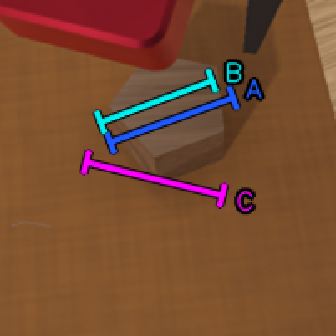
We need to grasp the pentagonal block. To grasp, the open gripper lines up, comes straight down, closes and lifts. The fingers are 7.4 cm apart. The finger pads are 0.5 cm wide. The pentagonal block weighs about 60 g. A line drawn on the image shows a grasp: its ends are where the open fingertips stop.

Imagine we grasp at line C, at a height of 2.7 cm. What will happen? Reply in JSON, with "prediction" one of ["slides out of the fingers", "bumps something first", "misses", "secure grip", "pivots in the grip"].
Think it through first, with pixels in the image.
Open fingertips: (86, 162) and (222, 195)
Way in: clear.
Between the pads: nothing. They close 0.5 cm to the side of it.
Answer: {"prediction": "misses"}
